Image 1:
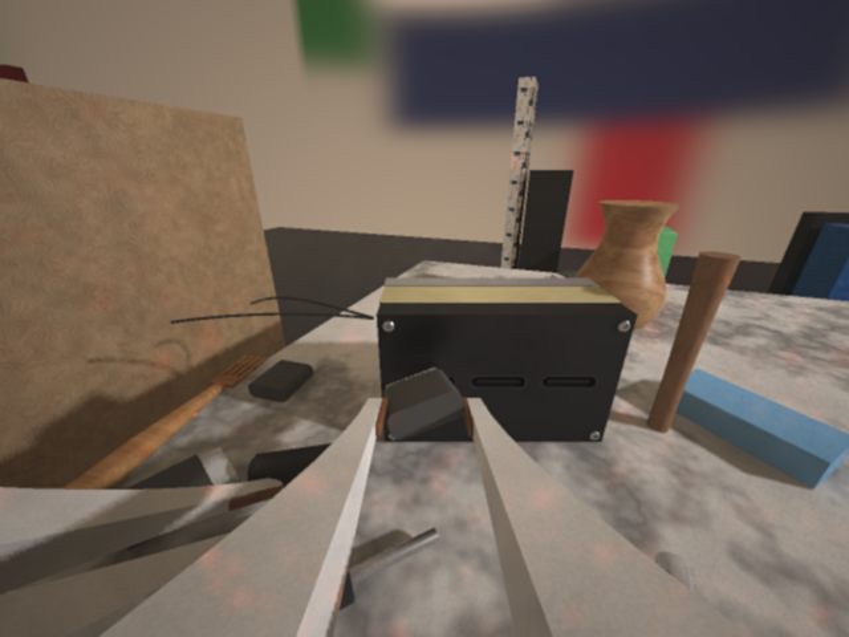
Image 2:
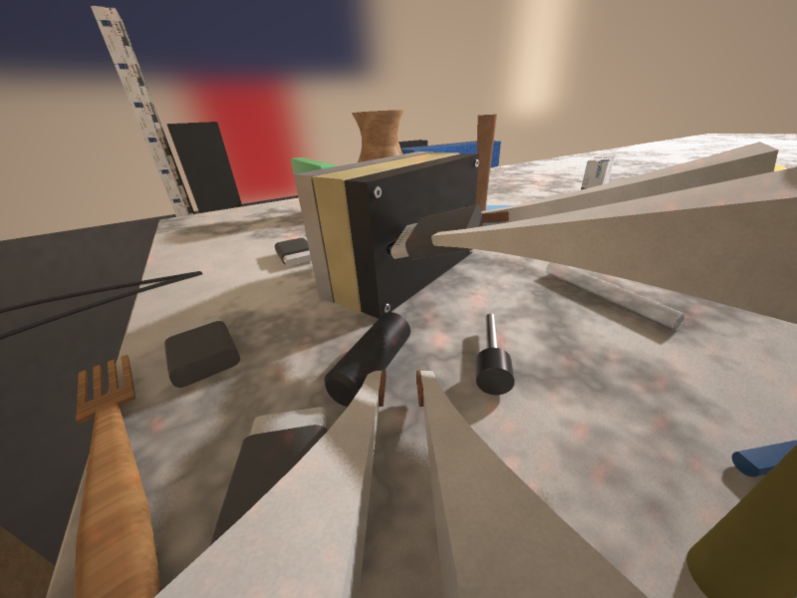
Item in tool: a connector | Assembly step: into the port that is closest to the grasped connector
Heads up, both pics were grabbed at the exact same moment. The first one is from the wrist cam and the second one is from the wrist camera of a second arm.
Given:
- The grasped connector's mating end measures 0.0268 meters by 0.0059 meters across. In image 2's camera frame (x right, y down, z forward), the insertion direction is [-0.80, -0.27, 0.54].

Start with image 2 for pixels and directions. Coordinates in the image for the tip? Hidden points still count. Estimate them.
x=401, y=241
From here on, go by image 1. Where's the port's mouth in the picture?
x=428, y=382
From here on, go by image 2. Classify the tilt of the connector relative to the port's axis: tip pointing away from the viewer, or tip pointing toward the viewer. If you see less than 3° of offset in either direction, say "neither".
neither
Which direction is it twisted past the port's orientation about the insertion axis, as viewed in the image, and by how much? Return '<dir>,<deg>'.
counterclockwise,17
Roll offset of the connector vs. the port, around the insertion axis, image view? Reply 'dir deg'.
ccw 17
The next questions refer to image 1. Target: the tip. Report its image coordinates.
x=412, y=381
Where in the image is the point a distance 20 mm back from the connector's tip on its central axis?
x=418, y=395
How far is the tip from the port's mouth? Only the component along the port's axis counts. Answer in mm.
5.6 mm
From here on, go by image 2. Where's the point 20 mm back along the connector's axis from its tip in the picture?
x=433, y=234
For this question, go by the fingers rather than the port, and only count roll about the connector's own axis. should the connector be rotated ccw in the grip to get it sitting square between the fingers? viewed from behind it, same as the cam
no
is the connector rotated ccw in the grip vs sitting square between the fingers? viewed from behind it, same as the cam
yes
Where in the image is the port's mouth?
x=401, y=243
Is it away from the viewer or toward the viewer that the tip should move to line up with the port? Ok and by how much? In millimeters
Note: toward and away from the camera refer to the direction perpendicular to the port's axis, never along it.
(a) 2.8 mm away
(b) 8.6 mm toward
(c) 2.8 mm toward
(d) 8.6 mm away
d
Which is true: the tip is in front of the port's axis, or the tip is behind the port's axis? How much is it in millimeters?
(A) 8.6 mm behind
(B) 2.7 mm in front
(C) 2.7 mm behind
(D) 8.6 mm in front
D
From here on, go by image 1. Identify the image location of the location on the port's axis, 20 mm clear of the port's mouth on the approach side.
x=428, y=408
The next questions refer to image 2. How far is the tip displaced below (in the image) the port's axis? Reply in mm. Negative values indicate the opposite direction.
-0.9
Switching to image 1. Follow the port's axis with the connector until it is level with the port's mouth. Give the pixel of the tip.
x=413, y=375
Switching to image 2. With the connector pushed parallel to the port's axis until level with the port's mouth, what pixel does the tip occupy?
x=393, y=239
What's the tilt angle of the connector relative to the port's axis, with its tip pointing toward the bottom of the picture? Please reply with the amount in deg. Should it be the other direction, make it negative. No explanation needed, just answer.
20
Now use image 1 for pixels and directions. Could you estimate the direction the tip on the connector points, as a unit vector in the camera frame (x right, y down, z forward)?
[-0.16, -0.11, 0.98]
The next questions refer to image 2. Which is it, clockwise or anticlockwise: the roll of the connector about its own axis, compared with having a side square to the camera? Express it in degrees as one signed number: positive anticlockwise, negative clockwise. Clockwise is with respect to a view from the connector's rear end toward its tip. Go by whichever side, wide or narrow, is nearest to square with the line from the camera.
28
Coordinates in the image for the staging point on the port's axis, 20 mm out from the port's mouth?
x=431, y=249
